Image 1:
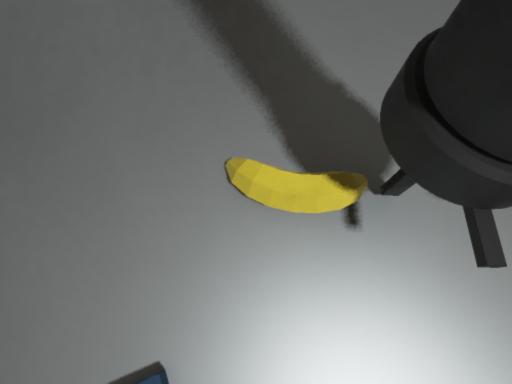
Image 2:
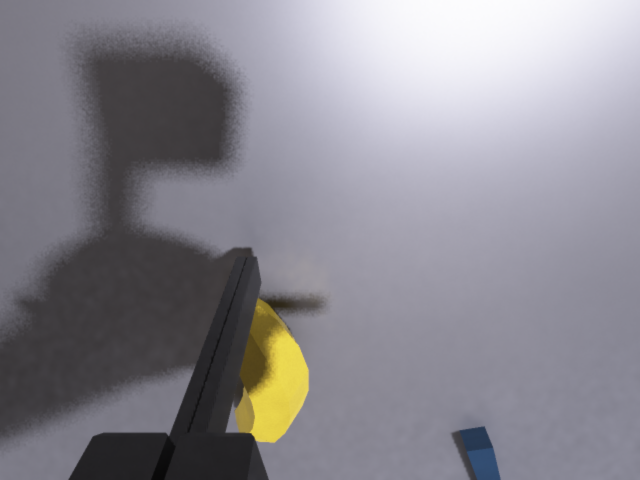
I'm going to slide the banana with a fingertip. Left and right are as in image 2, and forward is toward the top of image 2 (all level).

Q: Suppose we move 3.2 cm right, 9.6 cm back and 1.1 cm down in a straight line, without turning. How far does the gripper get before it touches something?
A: About 1.5 cm
